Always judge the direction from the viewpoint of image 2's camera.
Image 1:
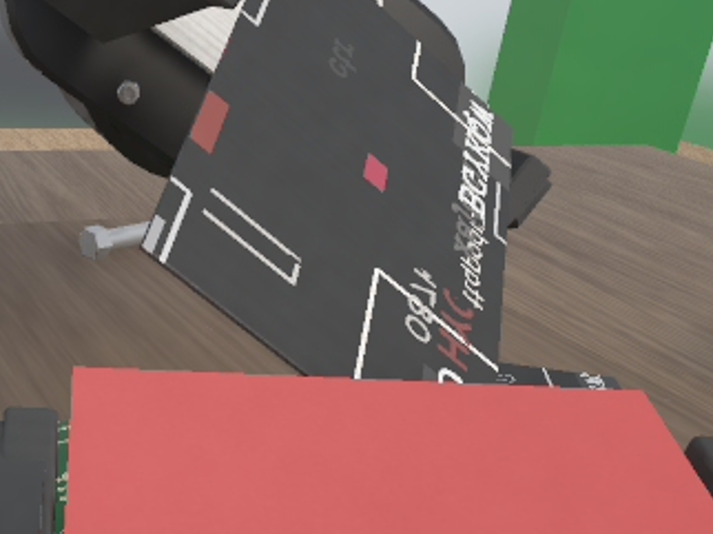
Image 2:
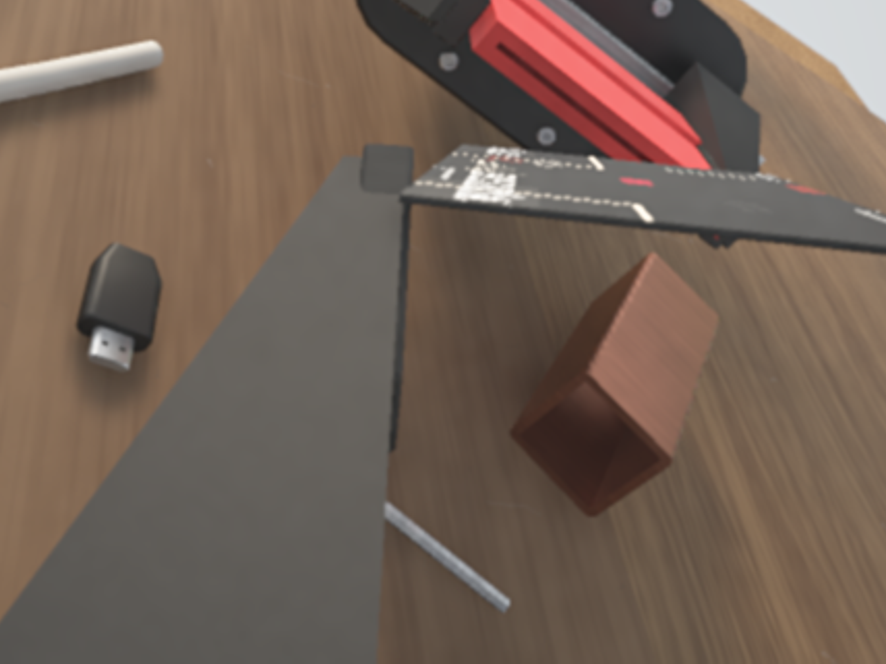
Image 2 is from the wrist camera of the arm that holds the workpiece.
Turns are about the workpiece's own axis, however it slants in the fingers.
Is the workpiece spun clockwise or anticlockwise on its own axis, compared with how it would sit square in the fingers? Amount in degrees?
clockwise, 1.1°
